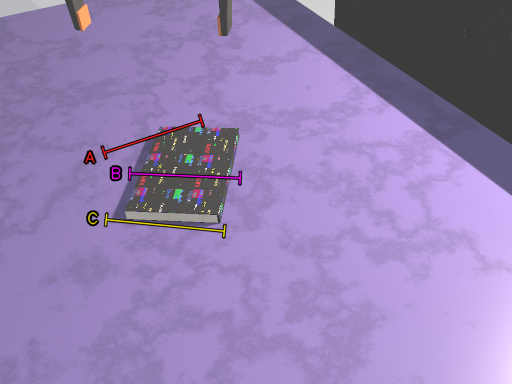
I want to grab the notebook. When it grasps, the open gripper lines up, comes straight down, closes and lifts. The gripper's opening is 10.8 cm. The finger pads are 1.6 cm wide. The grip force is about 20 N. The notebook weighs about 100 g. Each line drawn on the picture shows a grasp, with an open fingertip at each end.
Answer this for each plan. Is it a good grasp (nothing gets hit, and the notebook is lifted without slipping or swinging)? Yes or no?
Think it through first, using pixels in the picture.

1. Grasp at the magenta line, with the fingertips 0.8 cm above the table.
Open fingertips: [129, 173] and [240, 178]
Way in: clear.
The fingers overlap it by 0.4 cm from their tips.
Width at the pads: 8.4 cm
Once gripped, the pads press on it head-on.
Weight: about 100 g
Center of mass: [187, 170], 1.1 cm horizontally from the middle of where it's gripped
The pads can hold that.
Answer: Yes
